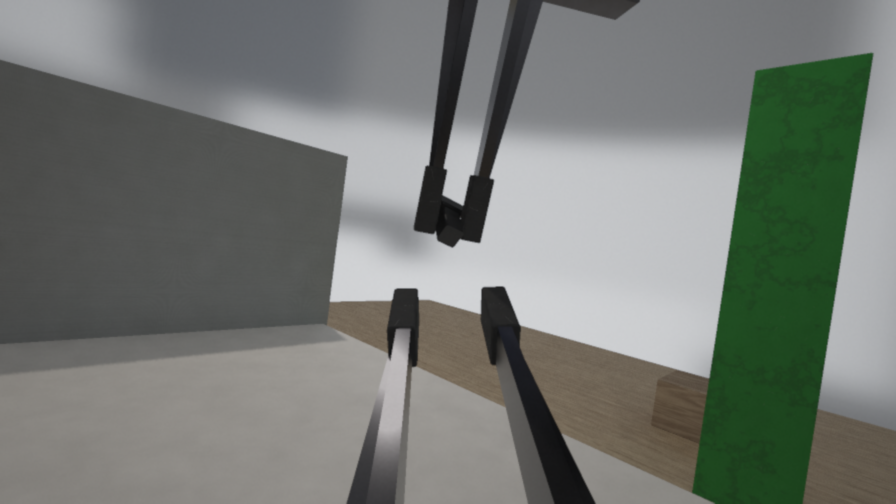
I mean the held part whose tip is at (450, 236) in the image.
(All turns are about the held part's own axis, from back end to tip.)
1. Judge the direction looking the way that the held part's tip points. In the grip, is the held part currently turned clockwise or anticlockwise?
anticlockwise

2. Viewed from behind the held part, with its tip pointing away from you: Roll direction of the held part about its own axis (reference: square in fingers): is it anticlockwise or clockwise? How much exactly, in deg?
anticlockwise, 20°

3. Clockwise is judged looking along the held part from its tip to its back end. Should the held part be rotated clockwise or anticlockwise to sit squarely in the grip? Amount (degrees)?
anticlockwise, 20°

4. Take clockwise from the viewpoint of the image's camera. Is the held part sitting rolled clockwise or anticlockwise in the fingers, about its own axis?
clockwise
